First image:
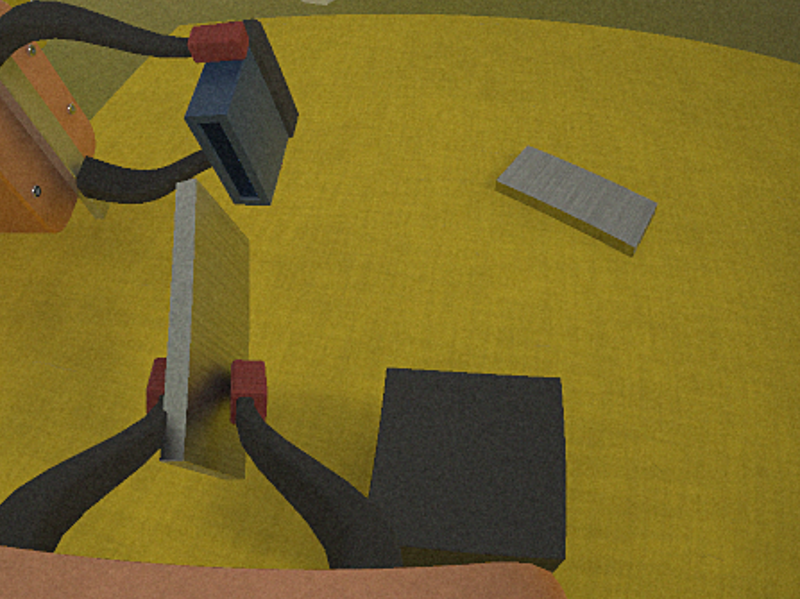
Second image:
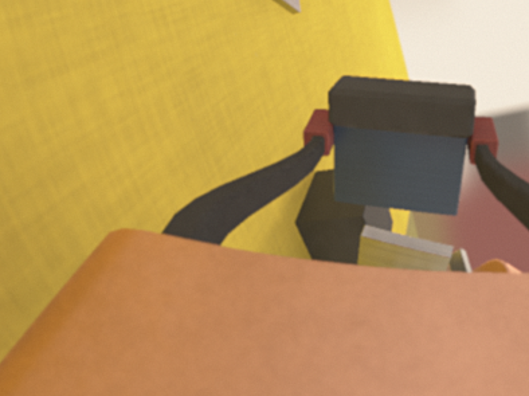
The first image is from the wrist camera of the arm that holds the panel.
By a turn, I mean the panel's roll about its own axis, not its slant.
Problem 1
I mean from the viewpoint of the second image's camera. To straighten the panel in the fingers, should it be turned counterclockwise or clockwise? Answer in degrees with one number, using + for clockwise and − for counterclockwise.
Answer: -24
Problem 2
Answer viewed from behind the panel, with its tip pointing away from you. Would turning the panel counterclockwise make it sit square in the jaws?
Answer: no
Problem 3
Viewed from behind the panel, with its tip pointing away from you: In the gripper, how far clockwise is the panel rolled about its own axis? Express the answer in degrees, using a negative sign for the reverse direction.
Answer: -24
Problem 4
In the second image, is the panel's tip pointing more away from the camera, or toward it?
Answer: toward
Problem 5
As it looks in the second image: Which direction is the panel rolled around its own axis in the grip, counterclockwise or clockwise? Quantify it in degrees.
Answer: clockwise, 24°
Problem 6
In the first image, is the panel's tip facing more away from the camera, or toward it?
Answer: away
